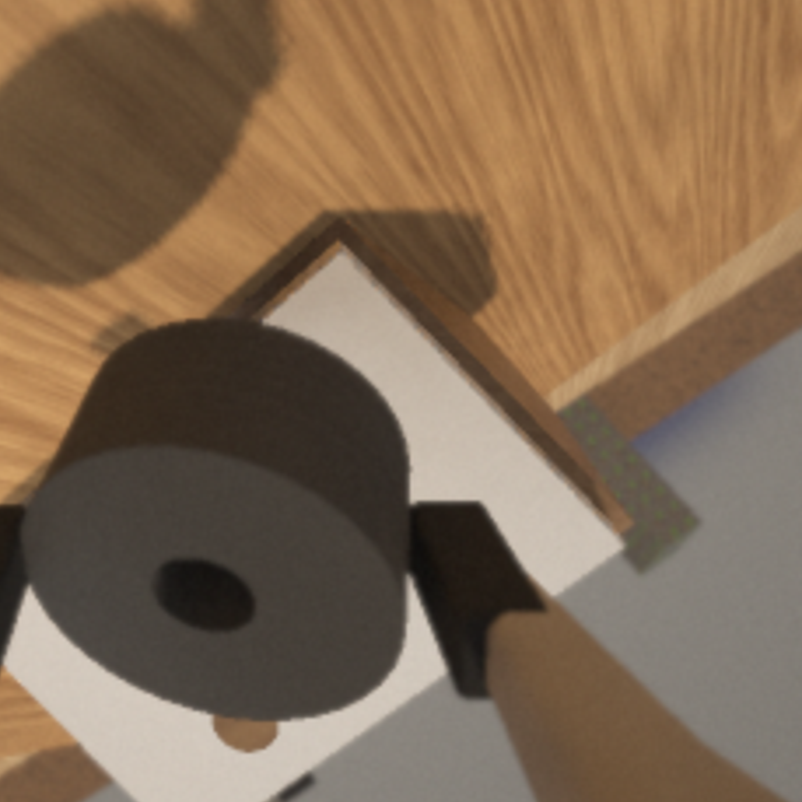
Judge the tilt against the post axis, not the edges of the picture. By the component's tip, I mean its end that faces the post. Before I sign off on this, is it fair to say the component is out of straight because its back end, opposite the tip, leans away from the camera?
Yes

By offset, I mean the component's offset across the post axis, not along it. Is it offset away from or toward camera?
Toward

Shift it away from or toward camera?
Away

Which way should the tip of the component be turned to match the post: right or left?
Left

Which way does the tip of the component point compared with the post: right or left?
Right

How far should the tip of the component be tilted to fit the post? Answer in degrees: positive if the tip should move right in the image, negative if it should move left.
-5°

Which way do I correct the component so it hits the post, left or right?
right
